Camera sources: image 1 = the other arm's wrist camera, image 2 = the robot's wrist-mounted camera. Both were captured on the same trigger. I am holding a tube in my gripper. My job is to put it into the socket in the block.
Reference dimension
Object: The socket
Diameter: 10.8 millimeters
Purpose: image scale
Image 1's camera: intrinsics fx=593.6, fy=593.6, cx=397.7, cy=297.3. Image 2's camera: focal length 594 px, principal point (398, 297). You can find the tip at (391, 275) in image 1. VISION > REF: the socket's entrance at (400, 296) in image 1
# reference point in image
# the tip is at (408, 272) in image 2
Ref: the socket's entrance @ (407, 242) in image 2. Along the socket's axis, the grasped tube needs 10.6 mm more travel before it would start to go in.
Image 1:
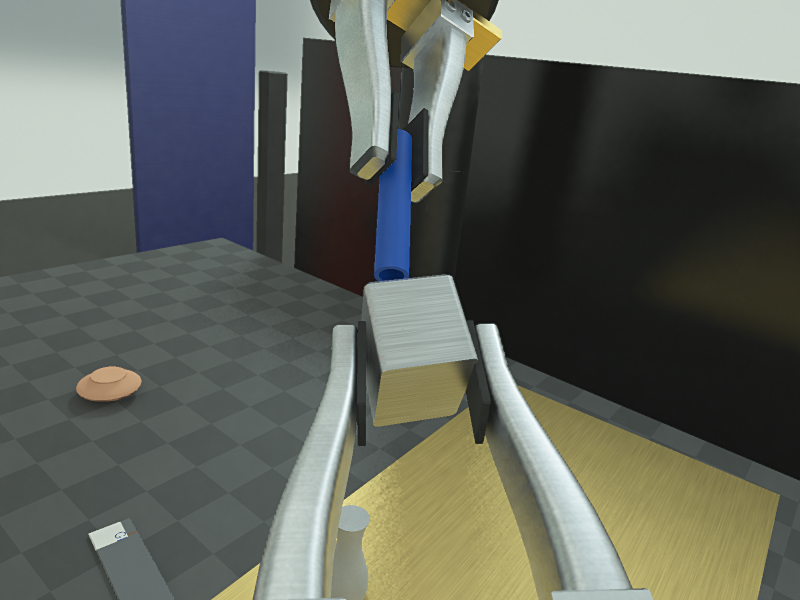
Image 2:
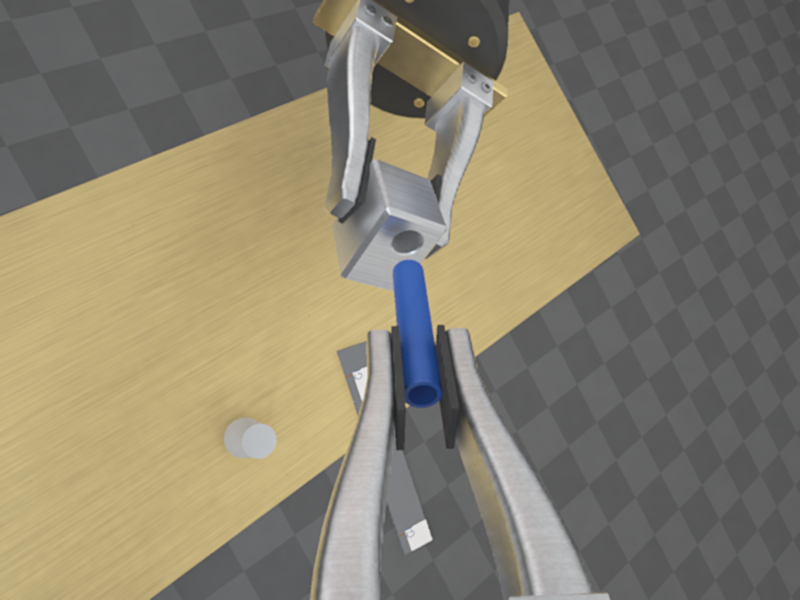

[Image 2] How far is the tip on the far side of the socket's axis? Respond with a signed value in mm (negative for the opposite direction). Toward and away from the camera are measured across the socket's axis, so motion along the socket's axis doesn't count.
2.9

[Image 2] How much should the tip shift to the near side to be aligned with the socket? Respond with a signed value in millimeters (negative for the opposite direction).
2.9

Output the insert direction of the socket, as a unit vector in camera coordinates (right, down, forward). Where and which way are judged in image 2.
[-0.19, -0.74, 0.65]

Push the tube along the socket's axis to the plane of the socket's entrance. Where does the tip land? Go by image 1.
(398, 304)

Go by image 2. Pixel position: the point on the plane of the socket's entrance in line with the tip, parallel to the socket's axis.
(401, 250)

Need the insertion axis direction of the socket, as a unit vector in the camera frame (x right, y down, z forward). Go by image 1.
[0.20, 0.81, -0.55]

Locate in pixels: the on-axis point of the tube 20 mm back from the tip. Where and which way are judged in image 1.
(393, 222)

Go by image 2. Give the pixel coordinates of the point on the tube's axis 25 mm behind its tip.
(413, 320)

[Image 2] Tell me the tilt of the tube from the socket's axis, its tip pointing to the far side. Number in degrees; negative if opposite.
13

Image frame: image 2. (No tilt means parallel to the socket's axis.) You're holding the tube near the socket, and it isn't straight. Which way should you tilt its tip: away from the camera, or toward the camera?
toward

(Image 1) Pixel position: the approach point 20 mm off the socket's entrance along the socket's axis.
(387, 243)

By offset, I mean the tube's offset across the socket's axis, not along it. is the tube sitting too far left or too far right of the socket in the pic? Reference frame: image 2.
too far left

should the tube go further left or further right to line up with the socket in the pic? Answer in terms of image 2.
further right

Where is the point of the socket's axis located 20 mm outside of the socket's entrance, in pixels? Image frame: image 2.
(419, 285)

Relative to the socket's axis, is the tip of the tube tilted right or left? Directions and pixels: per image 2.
right

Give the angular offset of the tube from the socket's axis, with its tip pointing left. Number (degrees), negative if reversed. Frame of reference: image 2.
-5
